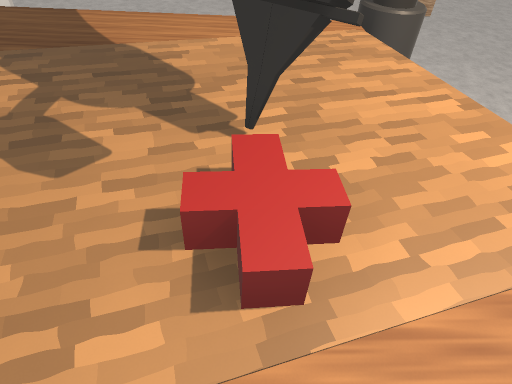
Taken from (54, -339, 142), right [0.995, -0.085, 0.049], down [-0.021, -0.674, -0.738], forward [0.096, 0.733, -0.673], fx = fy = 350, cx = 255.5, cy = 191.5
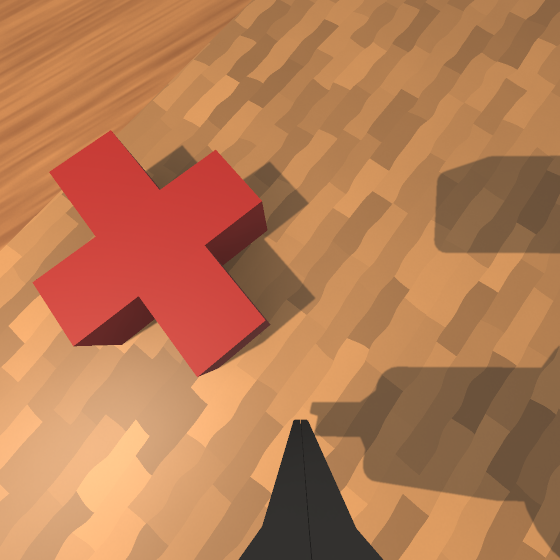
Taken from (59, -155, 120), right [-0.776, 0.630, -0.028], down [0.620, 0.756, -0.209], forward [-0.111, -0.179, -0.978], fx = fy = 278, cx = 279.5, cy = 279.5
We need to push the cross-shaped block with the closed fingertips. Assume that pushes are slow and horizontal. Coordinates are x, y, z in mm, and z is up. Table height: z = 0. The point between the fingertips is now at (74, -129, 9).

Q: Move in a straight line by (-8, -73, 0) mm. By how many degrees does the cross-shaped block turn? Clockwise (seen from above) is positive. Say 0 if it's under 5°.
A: -10
